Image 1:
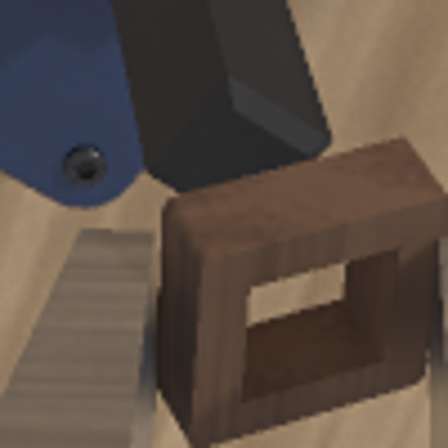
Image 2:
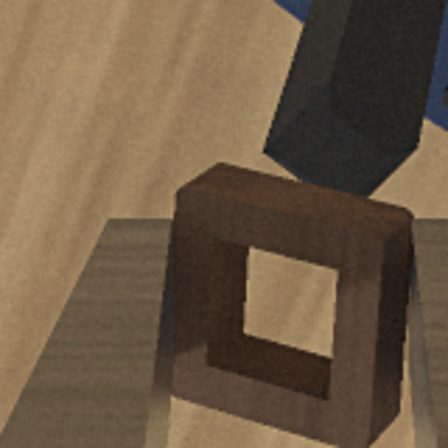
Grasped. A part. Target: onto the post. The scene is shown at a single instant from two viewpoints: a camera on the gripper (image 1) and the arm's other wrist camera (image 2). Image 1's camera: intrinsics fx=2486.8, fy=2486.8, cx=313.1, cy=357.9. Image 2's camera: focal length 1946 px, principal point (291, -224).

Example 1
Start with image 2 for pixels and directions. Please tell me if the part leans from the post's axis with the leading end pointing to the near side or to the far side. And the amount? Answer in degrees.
8.2° to the far side

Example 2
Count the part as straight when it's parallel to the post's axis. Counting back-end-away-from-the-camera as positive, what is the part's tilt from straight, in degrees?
-8.2 degrees

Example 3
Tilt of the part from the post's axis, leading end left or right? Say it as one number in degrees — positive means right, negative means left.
19.1

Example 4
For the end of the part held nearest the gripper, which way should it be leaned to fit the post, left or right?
right

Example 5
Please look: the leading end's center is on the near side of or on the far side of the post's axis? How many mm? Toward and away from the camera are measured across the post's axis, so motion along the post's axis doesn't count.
1.9 mm to the far side

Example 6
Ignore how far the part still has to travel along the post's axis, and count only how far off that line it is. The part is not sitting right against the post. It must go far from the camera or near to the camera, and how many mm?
Near to the camera, by 1.9 mm.
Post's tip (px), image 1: (242, 167)
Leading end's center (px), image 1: (277, 262)
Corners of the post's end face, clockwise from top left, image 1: (234, 110), (308, 156), (251, 223), (177, 179)
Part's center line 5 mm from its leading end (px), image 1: (310, 312)
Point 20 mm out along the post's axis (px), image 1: (284, 323)
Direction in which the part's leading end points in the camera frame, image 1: [-0.43, -0.67, 0.60]
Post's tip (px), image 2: (337, 159)
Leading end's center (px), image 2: (306, 287)
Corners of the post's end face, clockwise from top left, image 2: (330, 110), (392, 157), (343, 206), (282, 160)
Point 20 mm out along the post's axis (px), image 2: (299, 302)
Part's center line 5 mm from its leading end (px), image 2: (278, 311)
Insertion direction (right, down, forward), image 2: [0.16, -0.36, 0.92]
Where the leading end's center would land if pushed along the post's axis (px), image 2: (335, 178)
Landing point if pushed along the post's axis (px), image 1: (245, 144)

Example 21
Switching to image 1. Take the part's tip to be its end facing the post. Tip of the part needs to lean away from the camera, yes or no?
Yes

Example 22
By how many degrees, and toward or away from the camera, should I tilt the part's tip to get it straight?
15.6 degrees, away from the camera.

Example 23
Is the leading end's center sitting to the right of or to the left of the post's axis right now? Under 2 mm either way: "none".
none

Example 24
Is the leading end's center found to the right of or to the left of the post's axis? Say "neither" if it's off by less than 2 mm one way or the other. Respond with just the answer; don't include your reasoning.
neither
